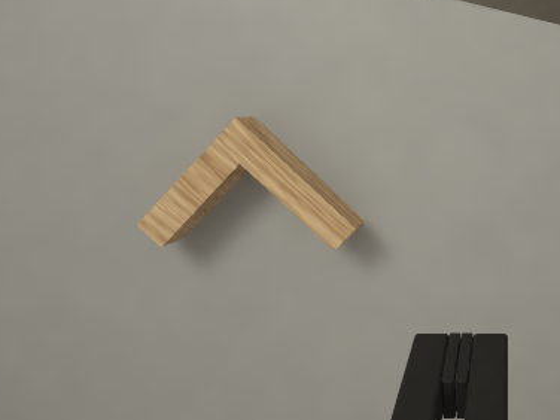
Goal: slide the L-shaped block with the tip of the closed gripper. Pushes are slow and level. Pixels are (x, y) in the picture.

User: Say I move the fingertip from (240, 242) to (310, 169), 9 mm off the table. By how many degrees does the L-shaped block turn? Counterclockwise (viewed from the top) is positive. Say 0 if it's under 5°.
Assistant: 24
